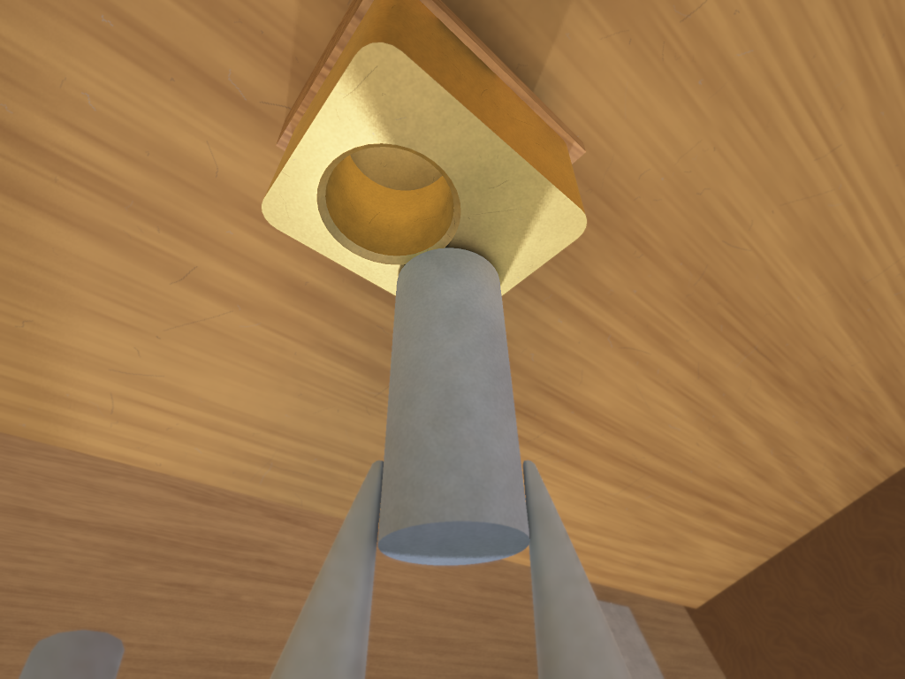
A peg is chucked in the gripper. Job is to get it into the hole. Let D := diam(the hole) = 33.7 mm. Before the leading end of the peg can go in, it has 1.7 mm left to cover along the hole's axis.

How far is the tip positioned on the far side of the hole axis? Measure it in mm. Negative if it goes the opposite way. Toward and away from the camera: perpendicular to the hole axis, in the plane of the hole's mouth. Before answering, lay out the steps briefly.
Tip at (448, 287), hole at (389, 211)
Gap along the axis ≈ 1.7 mm
Pushed straight in, it lands at (448, 283)
Its miss has a component of 66.2 px farther from the camera
Scale that way ≈ 2.73 px/mm
Offset = 66.2 / 2.73 = 24.2 mm
So: 24.2

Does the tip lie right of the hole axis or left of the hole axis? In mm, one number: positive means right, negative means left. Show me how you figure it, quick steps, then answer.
Tip at (448, 287), hole at (389, 211)
Gap along the axis ≈ 1.7 mm
Pushed straight in, it lands at (448, 283)
Its miss has a component of 64.2 px right
Scale that way ≈ 3.54 px/mm
Offset = 64.2 / 3.54 = 18.1 mm
So: 18.1

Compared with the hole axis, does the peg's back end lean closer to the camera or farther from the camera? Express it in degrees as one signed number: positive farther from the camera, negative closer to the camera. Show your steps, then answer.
If it were straight, the peg would be seen about 44° from end-on
It's seen about 45° from end-on
Its back end leans 45 - 44 = 1° farther from the camera, so its tip points closer to the camera
So: 1

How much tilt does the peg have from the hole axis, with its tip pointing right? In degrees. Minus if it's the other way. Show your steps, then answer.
Tip at (448, 287)
50 mm back along its center line: (451, 437)
If it were straight, that would be at (444, 436)
The difference has a component of 7.2 px right
At about 4.2 px/mm, that's 7.2 / 4.2 = 1.7 mm
Its back end leans asin(1.7 / 50) = 2° that way, so its tip points left
So: -2

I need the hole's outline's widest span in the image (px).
131

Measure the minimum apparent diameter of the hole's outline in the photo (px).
106

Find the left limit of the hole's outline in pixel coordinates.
(324, 204)

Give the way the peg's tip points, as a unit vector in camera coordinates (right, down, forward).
[-0.03, -0.78, 0.62]

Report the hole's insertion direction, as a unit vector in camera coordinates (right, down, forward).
[0.00, -0.77, 0.63]
